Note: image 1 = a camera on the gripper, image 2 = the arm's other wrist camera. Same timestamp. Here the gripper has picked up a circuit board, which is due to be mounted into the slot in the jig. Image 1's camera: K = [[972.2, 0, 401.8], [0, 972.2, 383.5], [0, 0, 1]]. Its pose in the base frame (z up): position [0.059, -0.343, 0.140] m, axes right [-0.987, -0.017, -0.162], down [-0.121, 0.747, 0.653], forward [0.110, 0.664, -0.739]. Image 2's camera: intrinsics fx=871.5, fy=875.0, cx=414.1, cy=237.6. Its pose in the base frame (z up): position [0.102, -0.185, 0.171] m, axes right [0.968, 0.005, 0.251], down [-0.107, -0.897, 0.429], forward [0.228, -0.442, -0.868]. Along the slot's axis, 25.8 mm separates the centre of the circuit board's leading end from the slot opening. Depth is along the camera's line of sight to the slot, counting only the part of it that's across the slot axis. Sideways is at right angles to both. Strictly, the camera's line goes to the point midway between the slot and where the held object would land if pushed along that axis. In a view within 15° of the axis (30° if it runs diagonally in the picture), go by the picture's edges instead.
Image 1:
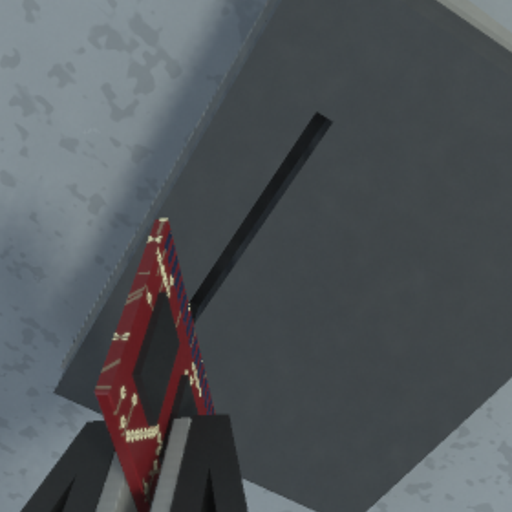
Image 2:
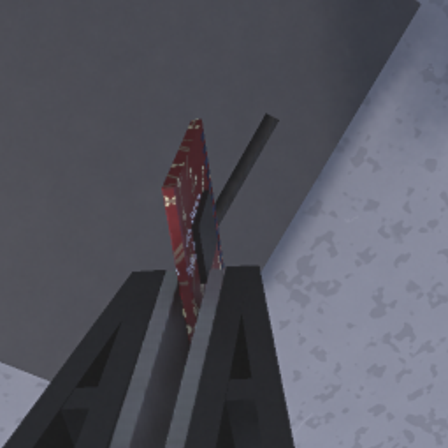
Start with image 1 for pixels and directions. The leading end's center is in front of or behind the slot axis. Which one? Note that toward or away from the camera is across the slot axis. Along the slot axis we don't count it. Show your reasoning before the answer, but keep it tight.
Image 1: leading end at (196, 358), slot at (247, 230)
Image 2: leading end at (218, 261), slot at (210, 225)
Let g be the gap along the axis, d the offset away from image 1's camera, and s the offset to the right in image 1
s ≈ -1.3 mm
In image 1 it looks 19.5 mm out along the axis: 0.62 g + 0.79 d + 0.01 s = 19.5
In image 2 it looks 5.7 mm out along the axis: 0.38 g - 0.92 d - 0.14 s = 5.7
Solving: g = 25.6 mm, d = 4.6 mm
Final answer: Behind
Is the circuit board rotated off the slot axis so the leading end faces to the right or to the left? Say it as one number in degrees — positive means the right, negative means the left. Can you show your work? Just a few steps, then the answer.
Leading end at (196, 358)
10 mm back along its center line: (183, 408)
If it were straight, that would be at (180, 408)
The difference has a component of 3.6 px to the right
At about 7.51 px/mm, that's 3.6 / 7.51 = 0.5 mm
Its tail end leans asin(0.5 / 10) = 3° that way, so its leading end points to the left
Final answer: -3
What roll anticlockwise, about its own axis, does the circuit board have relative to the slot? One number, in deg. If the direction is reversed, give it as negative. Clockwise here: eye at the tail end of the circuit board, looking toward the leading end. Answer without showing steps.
35
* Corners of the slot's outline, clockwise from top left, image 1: (316, 111), (333, 121), (191, 328), (176, 320)
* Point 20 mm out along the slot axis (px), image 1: (221, 312)
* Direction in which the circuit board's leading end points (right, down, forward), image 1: [0.03, -0.70, 0.71]
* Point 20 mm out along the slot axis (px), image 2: (205, 268)
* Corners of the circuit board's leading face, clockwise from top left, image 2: (192, 122), (202, 121), (241, 382), (232, 383)
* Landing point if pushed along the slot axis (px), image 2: (223, 205)
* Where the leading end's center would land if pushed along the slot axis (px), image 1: (233, 249)
